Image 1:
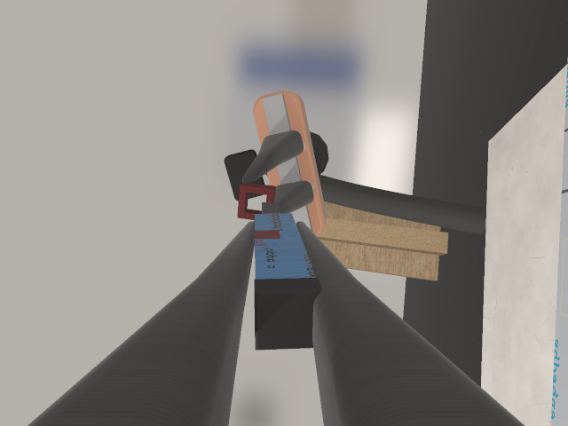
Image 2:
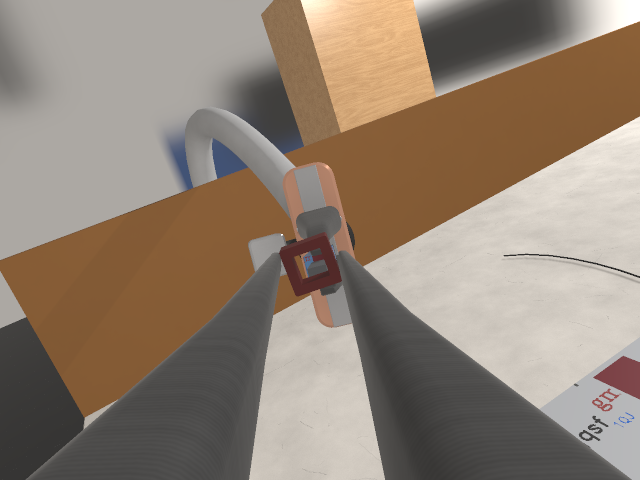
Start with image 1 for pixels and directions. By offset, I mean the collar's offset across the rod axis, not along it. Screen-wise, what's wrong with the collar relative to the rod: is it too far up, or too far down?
It's too far up on the screen.
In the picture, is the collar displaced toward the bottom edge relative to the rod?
No
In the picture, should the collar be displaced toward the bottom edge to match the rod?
Yes
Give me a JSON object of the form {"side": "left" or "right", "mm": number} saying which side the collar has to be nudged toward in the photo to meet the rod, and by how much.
{"side": "right", "mm": 7}
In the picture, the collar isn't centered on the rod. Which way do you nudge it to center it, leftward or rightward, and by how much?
Rightward, 7 mm
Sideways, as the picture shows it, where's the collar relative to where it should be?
Too far left
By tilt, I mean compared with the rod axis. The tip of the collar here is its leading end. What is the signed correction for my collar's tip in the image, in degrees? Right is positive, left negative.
11.4°
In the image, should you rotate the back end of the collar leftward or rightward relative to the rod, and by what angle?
Leftward, 11.4°
